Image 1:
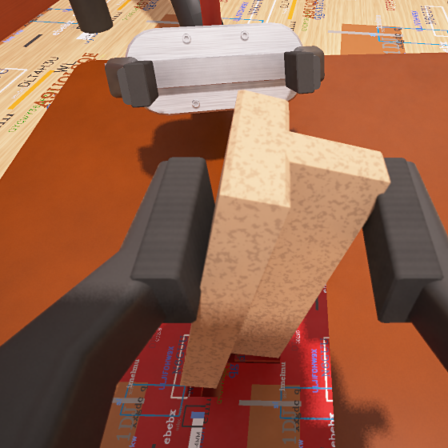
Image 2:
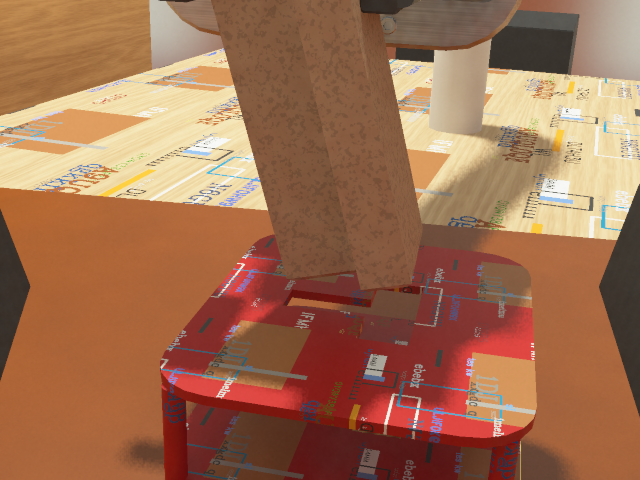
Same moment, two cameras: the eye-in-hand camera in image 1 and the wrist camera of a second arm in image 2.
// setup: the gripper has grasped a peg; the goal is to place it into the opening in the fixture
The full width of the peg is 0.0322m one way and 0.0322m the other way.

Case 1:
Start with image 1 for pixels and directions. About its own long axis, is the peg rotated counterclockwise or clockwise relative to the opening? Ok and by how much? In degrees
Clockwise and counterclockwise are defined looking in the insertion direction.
1.1° counterclockwise
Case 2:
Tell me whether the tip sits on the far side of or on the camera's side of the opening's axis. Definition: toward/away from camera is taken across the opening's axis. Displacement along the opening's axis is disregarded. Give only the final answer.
camera's side
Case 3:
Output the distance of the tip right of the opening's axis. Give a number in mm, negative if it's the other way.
-0.3
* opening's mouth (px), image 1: (237, 349)
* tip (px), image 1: (234, 341)
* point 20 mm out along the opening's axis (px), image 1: (231, 327)
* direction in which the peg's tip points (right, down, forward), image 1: [-0.27, 0.69, 0.67]
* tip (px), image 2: (353, 267)
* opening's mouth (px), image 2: (351, 305)
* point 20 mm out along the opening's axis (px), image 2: (355, 230)
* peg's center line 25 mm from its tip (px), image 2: (331, 171)
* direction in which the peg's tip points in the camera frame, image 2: [0.23, 0.91, 0.34]
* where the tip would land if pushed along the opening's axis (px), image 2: (351, 303)
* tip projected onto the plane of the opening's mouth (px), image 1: (237, 352)
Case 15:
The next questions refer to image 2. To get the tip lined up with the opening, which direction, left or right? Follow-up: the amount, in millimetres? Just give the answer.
0.1 mm left
